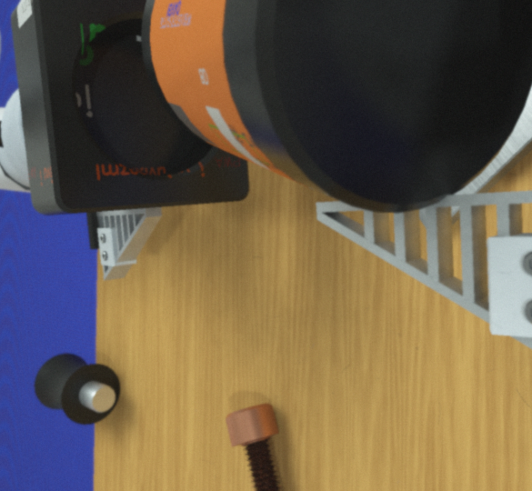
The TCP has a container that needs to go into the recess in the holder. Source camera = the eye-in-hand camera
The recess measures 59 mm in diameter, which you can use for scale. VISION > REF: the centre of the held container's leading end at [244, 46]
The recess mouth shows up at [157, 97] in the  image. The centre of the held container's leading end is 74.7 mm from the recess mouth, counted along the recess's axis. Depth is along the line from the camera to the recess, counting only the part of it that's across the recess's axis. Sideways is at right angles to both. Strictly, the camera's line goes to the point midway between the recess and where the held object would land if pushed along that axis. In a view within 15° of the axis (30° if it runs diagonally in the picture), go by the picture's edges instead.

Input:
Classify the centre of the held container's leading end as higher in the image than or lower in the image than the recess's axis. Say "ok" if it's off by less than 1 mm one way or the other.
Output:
higher
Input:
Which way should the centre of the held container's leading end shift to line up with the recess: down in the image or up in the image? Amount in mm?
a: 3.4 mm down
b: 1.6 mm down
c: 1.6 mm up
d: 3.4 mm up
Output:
a
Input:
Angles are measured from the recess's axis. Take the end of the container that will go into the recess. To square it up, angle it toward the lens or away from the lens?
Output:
Toward the lens
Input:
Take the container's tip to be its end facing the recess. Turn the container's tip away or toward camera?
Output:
toward
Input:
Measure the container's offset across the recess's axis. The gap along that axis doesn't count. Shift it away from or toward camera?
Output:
Away
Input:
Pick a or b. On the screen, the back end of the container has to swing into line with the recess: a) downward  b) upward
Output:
b
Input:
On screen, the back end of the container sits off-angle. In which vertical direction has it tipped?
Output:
Down
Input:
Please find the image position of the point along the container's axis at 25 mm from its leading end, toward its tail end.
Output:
[281, 46]
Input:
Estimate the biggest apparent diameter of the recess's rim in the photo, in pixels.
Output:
164
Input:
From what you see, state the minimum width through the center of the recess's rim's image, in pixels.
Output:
140
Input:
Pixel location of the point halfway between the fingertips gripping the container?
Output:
[317, 56]
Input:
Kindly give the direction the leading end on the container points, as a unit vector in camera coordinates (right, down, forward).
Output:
[-0.46, -0.28, 0.85]
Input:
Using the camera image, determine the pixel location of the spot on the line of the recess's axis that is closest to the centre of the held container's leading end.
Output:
[267, 50]
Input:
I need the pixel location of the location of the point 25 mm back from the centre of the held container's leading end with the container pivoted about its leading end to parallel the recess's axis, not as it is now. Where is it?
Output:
[298, 21]
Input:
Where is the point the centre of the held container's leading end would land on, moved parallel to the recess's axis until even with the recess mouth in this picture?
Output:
[138, 95]
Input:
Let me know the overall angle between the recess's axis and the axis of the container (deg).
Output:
18
